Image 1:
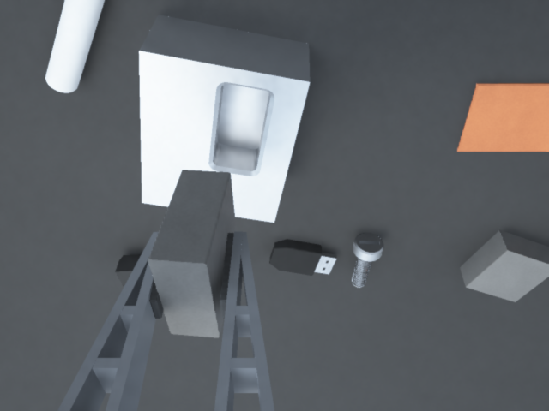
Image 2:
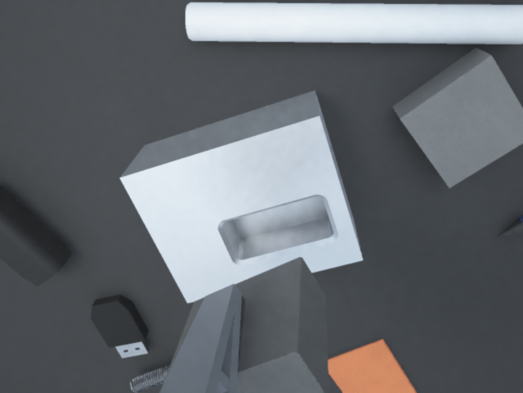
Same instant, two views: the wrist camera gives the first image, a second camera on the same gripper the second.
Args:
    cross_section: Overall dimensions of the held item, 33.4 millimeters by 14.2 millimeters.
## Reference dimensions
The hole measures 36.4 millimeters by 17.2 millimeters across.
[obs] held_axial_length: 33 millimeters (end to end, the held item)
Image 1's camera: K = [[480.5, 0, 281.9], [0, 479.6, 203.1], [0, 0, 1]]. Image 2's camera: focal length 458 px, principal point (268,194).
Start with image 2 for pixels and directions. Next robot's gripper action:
Tilt the held item's tail end 3 degrees right and 3 degrees away from the camera, pivoting on its leading end. Turn it 11 degrees clockwise, as seen from its tail end. Move the held item 4.4 mm right and 3.2 mm away from the camera. Then guide it straight in.
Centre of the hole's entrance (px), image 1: (239,133)
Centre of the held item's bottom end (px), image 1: (212,212)
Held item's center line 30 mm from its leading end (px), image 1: (189,292)
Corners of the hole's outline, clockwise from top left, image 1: (221,85), (271,94), (255,174), (211,167)
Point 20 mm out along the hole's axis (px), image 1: (234,168)
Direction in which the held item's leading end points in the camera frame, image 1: [0.09, -0.70, 0.71]
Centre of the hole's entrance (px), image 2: (277,231)
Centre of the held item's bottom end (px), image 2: (258,299)
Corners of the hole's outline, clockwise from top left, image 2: (220,225), (321,196), (335,238), (237,263)
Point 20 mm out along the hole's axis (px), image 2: (276,266)
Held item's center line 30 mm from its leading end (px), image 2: (242,389)
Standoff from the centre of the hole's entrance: 39.2 mm
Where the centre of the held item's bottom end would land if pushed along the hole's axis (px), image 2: (265,223)
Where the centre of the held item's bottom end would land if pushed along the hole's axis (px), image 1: (226,137)
